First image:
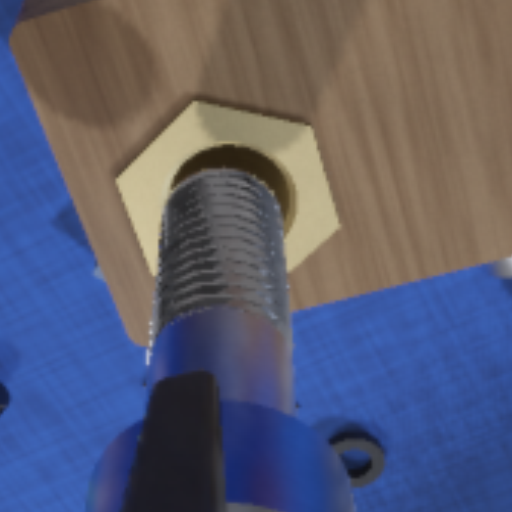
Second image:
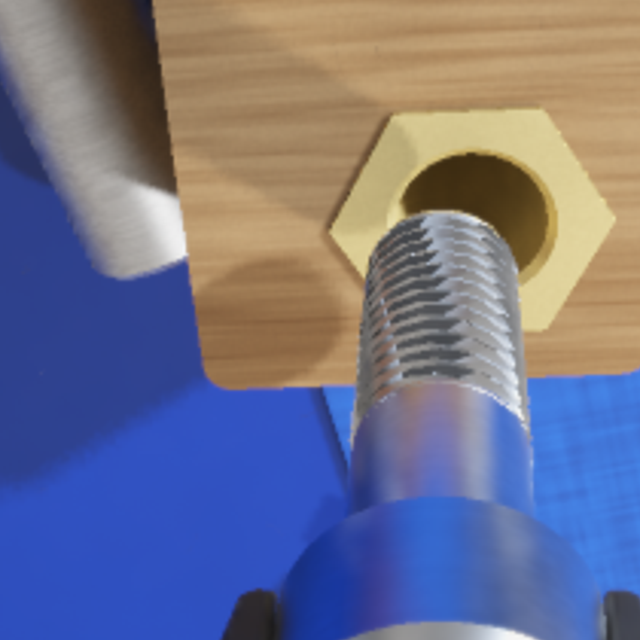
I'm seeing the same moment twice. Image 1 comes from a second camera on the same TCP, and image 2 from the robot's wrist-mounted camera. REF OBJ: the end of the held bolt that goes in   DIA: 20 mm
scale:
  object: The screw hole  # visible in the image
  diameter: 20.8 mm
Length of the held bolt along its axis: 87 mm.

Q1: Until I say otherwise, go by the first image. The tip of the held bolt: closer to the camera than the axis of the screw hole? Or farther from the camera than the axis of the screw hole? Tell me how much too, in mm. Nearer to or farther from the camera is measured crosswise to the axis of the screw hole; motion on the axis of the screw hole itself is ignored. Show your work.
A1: The first image: tip at [221, 220], screw hole at [229, 203]
The second image: tip at [441, 274], screw hole at [472, 226]
Let g be the gap along the axis, d the offset away from the first image's camera, and s the offset to the right in the first image
s ≈ -1.2 mm
In the first image it looks 2.6 mm out along the axis: 0.47 g + 0.88 d + 0.01 s = 2.6
In the second image it looks -4.3 mm across the axis (right is positive): 0.96 d + 0.28 s = -4.3
Solving: g = 13.3 mm, d = -4.1 mm
Final answer: Closer, 4.1 mm
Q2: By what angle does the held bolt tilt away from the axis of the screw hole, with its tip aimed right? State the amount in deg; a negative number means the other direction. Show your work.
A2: Tip at [221, 220]
30 mm back along its center line: [221, 324]
If it were straight, that would be at [221, 324]
The difference has a component of 0.0 px left
At about 7.11 px/mm, that's 0.0 / 7.11 = 0.0 mm
Its tail end leans asin(0.0 / 30) = 0° that way
Final answer: 0
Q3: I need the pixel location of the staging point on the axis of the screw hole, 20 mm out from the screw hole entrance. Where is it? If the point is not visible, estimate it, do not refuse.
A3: [229, 264]
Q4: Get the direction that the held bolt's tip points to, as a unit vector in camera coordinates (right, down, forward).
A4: [0.01, -0.55, 0.84]
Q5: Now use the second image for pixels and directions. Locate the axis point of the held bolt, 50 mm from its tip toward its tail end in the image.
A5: [440, 509]
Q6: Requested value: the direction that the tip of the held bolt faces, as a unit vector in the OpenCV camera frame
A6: [0.01, -0.55, 0.84]
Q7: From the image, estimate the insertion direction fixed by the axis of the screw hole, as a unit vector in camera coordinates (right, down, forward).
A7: [0.01, -0.55, 0.84]
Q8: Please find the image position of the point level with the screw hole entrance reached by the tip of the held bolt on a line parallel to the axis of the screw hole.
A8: [441, 227]
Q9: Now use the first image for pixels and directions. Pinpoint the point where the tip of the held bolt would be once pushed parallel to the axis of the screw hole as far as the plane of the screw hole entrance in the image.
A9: [222, 182]
